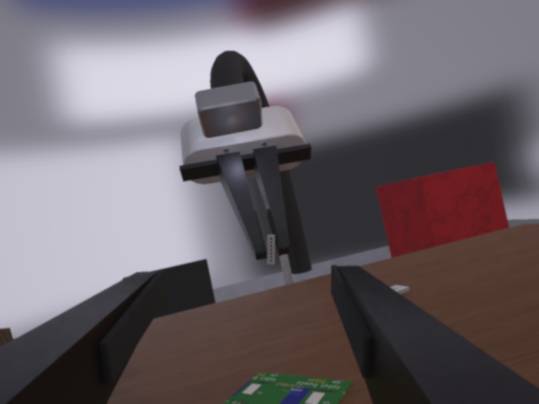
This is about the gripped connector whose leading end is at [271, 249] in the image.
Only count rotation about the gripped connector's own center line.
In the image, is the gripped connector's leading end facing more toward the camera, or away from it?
toward
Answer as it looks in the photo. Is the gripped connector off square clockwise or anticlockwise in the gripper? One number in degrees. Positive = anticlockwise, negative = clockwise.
-11.8
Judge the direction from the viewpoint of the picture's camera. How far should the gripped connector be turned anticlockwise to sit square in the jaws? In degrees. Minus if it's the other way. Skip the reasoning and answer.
11.8
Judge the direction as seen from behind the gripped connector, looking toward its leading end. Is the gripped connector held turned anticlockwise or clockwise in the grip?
anticlockwise
